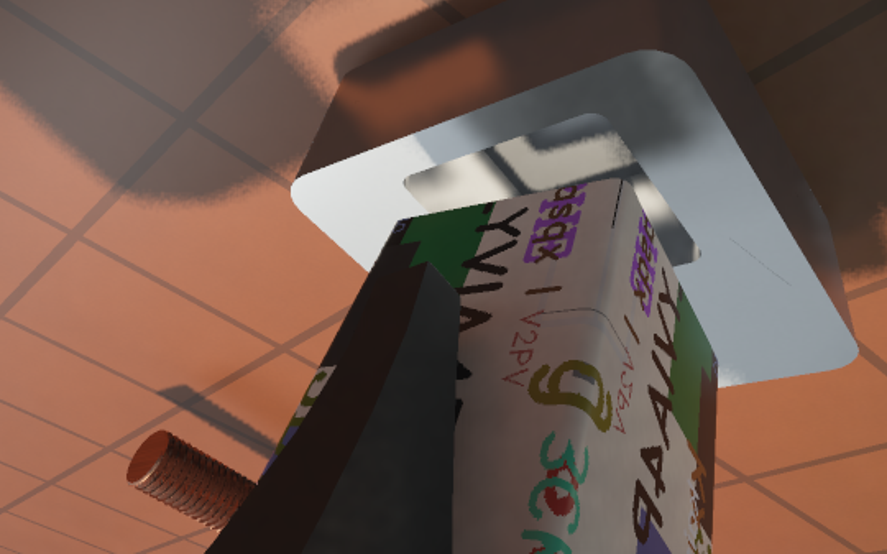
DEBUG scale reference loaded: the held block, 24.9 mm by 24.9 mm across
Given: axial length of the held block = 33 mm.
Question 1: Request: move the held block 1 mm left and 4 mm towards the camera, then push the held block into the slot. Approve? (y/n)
No. That move goes the wrong way. Tilt the held block's tail end 7° right and 6° away from the camera, pivoting on its leading end. Twist it 5° counterclockwise, as seen from its tail end. Shift the held block 1 mm left and 4 mm away from the camera. Then guide it straight in.

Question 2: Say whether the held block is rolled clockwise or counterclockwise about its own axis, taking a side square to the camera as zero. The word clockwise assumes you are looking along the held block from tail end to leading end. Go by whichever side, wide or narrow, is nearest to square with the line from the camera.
counterclockwise
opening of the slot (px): (552, 219)
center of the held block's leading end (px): (555, 291)
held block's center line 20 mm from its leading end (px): (501, 497)
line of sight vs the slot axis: 52°
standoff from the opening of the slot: 12 mm
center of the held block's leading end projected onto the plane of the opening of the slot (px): (565, 197)
